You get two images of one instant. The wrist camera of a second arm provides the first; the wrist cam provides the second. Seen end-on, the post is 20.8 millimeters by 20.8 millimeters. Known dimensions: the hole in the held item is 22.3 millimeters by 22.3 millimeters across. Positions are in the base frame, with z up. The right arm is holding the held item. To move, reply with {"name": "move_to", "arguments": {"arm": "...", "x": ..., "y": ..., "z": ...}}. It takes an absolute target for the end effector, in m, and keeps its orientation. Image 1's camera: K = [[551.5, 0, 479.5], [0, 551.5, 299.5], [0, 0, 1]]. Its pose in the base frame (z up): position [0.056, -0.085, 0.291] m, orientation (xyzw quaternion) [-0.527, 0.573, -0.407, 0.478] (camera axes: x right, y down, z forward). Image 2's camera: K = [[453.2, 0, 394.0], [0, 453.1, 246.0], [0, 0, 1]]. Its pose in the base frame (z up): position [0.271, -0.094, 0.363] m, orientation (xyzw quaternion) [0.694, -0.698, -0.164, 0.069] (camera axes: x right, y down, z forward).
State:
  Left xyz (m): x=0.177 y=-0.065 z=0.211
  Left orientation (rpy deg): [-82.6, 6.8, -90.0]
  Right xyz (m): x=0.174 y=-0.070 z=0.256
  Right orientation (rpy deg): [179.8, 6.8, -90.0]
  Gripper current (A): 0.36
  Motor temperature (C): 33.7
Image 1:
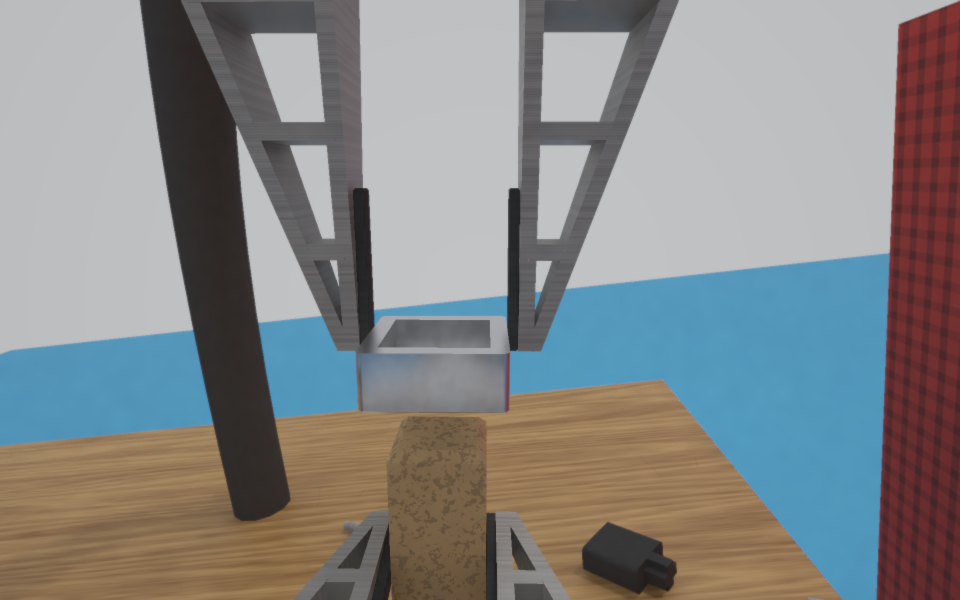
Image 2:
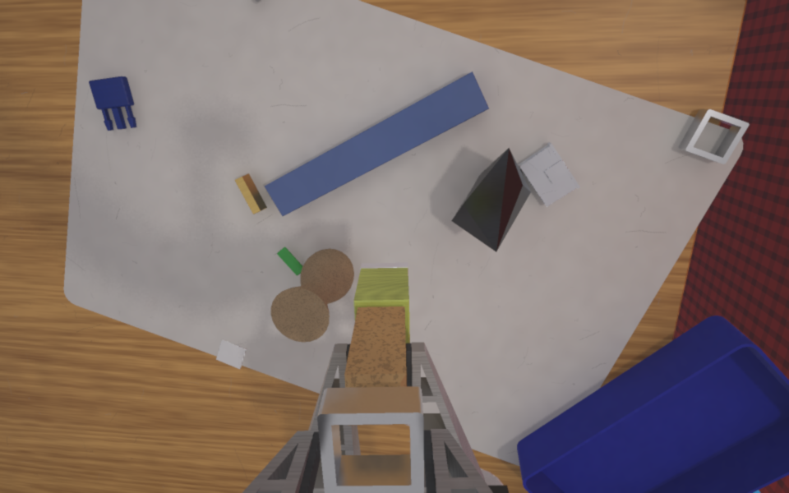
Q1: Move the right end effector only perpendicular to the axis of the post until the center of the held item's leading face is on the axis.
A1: {"name": "move_to", "arguments": {"arm": "right", "x": 0.174, "y": -0.070, "z": 0.256}}
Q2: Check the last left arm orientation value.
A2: [-82.6, 6.8, -90.0]
